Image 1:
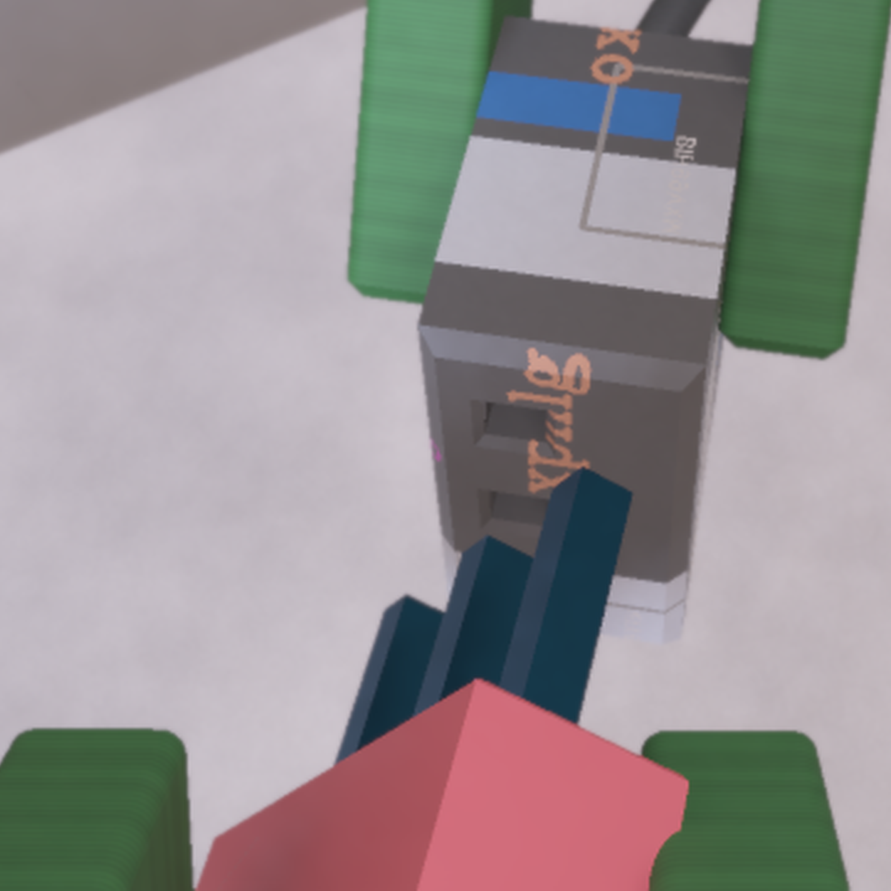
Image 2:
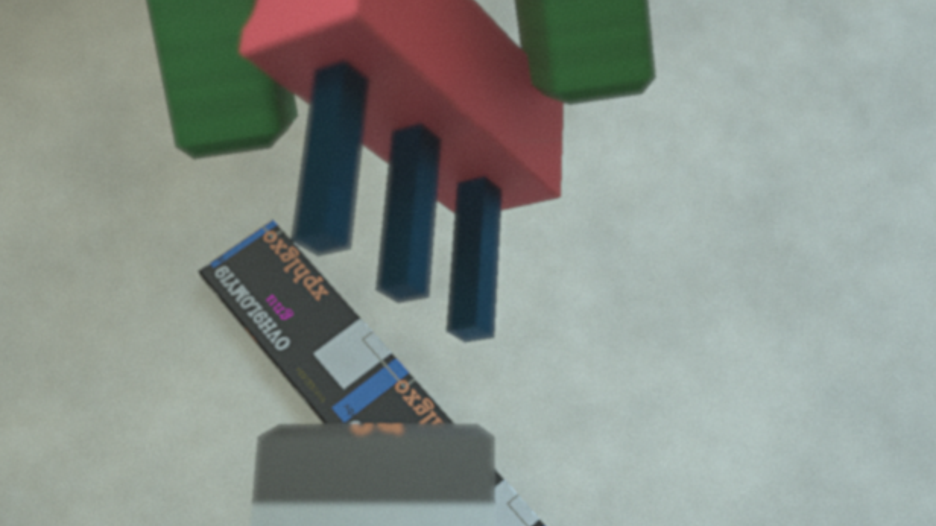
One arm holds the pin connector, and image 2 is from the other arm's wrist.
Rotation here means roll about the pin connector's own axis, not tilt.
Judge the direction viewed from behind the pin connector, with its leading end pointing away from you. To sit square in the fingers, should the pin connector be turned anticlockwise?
yes
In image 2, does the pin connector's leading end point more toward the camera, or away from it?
toward
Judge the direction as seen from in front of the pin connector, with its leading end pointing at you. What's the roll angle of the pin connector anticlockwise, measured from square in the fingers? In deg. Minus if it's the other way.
31
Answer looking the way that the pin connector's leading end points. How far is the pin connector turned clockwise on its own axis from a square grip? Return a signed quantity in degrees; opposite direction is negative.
31
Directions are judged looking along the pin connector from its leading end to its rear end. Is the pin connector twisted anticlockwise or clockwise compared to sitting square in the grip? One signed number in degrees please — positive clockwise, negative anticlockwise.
-31
